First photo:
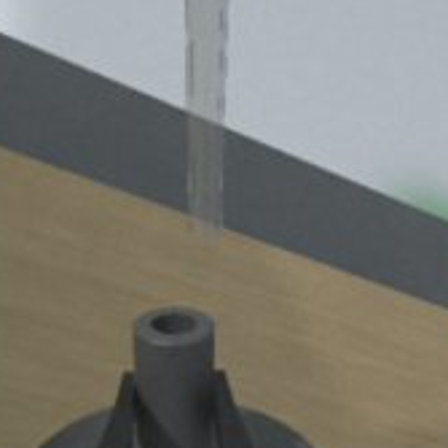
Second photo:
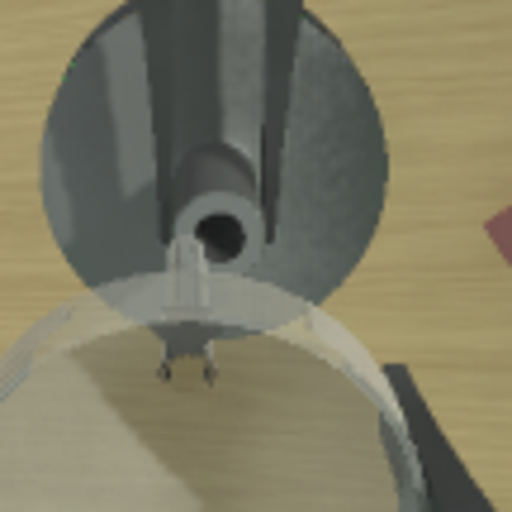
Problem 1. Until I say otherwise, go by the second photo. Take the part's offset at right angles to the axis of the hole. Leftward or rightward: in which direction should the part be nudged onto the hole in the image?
Rightward
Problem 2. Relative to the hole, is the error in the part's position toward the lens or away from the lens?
Toward the lens
